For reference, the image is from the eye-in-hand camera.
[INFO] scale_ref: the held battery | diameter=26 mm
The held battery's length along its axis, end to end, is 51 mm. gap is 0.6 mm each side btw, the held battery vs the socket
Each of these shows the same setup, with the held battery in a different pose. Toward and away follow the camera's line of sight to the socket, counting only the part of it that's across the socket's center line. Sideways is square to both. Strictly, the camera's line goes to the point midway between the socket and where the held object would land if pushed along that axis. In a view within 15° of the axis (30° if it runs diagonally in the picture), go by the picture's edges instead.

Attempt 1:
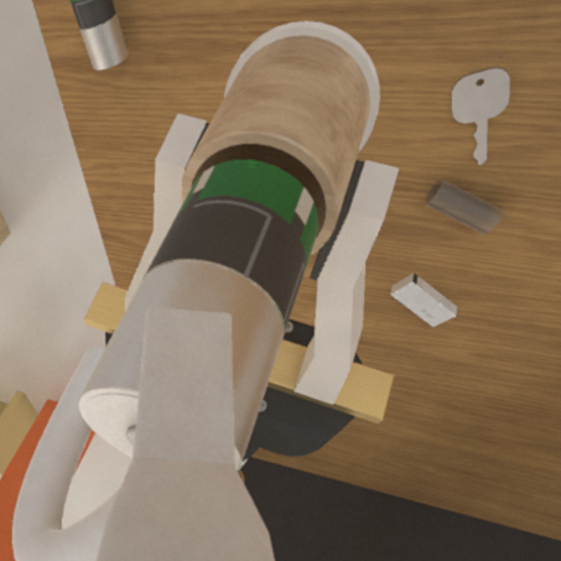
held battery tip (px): (250, 219)
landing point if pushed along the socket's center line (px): (255, 208)
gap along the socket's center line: 3.4 mm

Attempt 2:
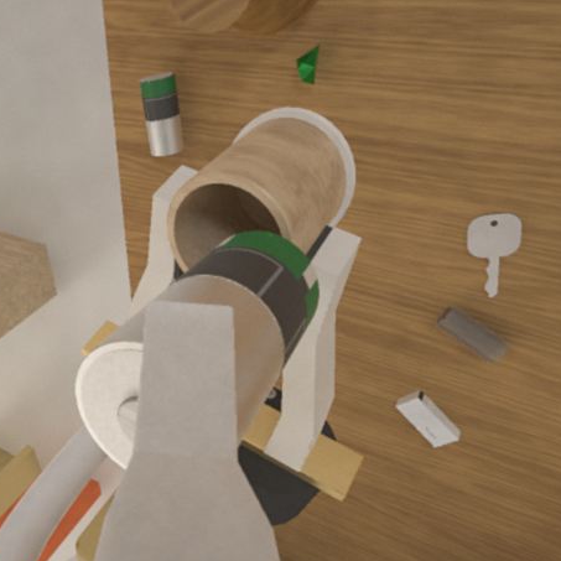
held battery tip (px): (258, 290)
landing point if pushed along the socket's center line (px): (268, 277)
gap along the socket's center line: 5.4 mm

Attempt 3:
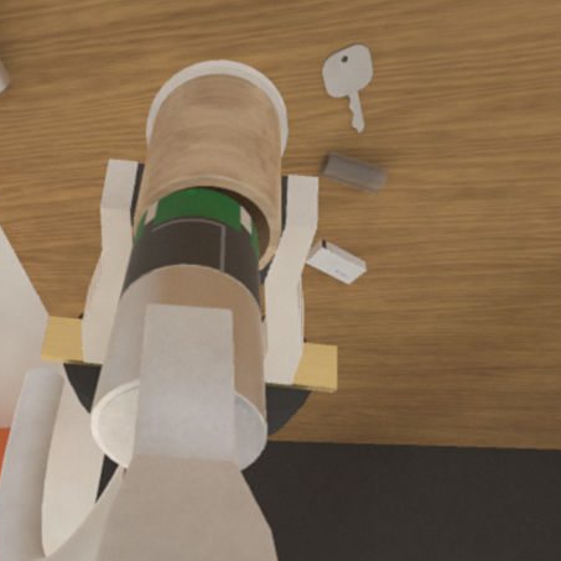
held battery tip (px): (195, 246)
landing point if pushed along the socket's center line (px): (196, 237)
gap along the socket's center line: 2.8 mm

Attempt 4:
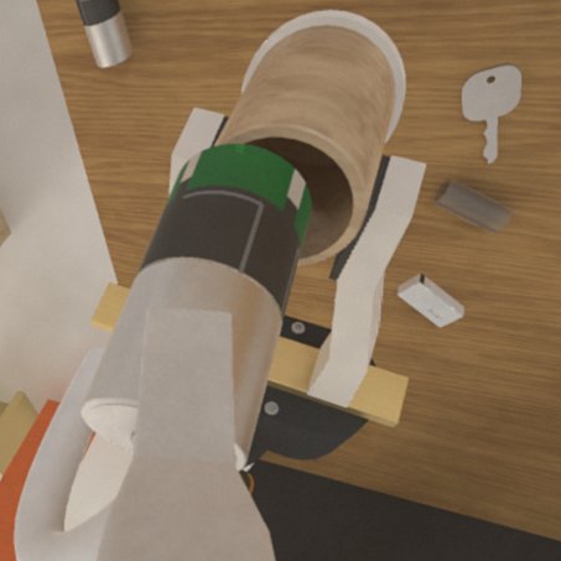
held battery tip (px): (241, 203)
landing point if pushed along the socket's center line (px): (244, 196)
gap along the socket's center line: 2.0 mm

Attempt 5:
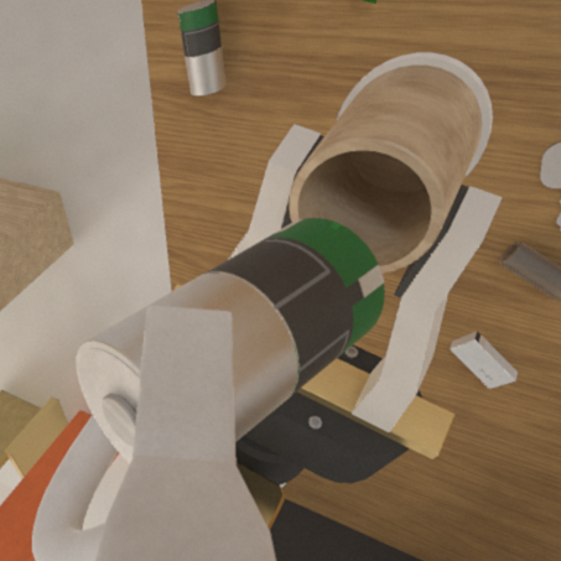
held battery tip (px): (321, 283)
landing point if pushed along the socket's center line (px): (357, 223)
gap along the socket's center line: 20.9 mm

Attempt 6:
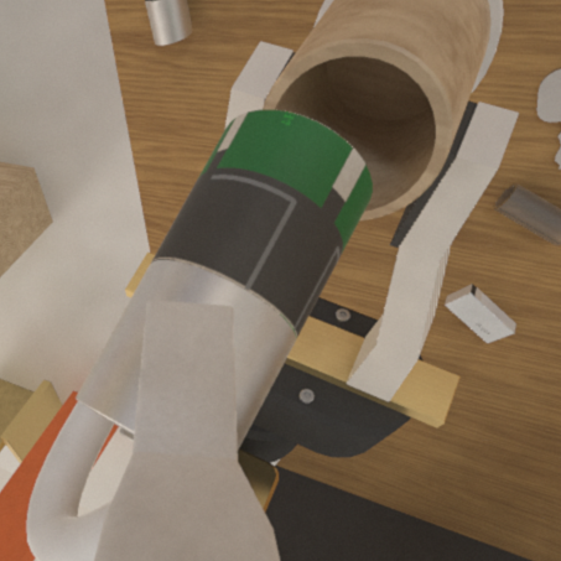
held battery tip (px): (294, 169)
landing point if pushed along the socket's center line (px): (315, 133)
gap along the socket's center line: 10.5 mm
